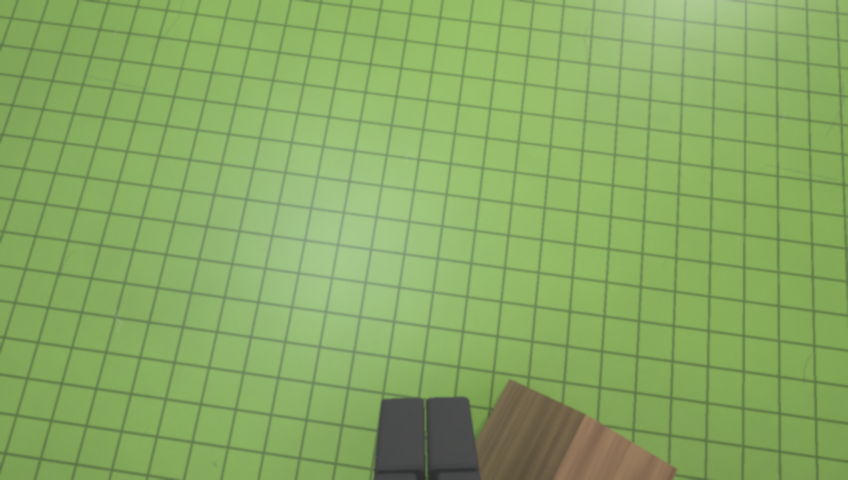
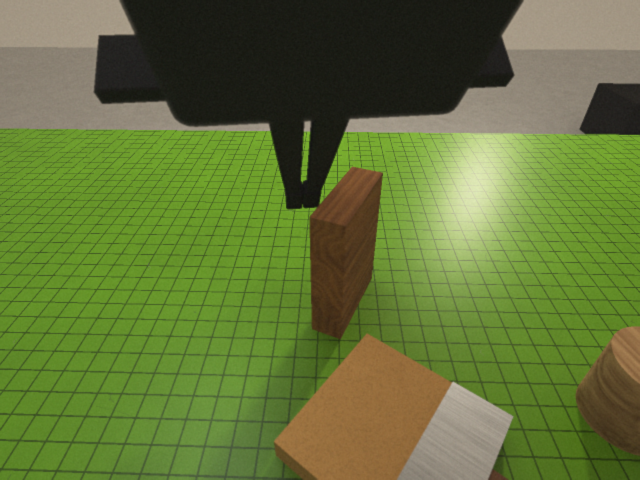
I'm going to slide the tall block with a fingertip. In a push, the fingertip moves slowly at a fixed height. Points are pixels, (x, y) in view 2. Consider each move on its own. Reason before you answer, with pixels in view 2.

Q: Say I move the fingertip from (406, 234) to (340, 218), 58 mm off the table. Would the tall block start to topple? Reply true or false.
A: Center of mass: (346, 253)
The push is 58 mm up, and the edge of the base is 9 mm past the center of mass.
Tipping takes table friction over about 0.2, and most tables have more.
Answer: true

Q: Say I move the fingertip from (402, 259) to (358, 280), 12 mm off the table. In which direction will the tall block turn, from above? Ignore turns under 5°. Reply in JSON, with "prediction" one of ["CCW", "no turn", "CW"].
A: Center of mass: (346, 253)
The line of the push goes through the center of mass.
The fingertip meets that side 58° from head-on, so it slides along it, and the force ends up right of the center of mass.
That turns it counterclockwise.
Answer: {"prediction": "CCW"}

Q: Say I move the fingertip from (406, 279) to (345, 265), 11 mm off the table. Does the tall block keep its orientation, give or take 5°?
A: Center of mass: (346, 253)
Looking along the push, its line passes 19 mm right of the center of mass.
Pushing on the right turns it counterclockwise.
Answer: No
